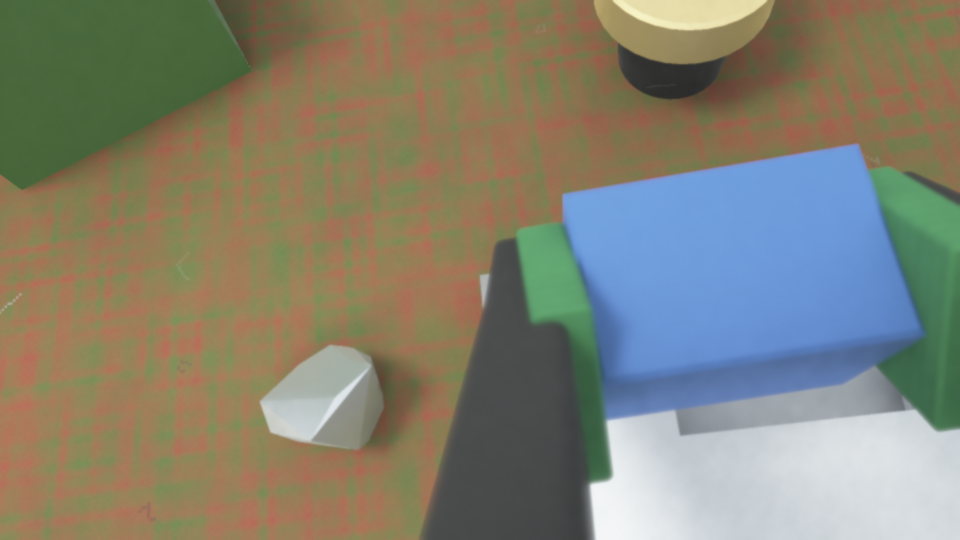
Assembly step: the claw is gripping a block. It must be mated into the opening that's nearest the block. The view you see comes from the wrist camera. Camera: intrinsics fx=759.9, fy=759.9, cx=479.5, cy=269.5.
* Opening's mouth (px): (780, 340)
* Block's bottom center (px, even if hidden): (696, 325)
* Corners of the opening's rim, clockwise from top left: (650, 279), (874, 251), (924, 408), (680, 435)
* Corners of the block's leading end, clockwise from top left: (569, 273), (790, 237), (834, 381), (596, 418)
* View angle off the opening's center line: 22 deg
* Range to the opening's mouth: 16.5 cm
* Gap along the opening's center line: 26.8 mm
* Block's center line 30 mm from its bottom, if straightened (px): (729, 255)
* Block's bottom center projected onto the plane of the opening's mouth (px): (676, 366)
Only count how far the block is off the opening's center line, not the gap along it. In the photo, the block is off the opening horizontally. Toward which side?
The left side
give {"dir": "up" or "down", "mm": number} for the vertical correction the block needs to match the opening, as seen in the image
{"dir": "up", "mm": 4.6}
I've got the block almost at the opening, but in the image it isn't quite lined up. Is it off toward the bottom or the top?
bottom
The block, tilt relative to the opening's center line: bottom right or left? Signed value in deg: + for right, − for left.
0
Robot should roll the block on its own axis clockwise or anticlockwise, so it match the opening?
clockwise
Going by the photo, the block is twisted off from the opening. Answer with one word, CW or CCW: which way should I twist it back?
CW
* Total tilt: 2 deg
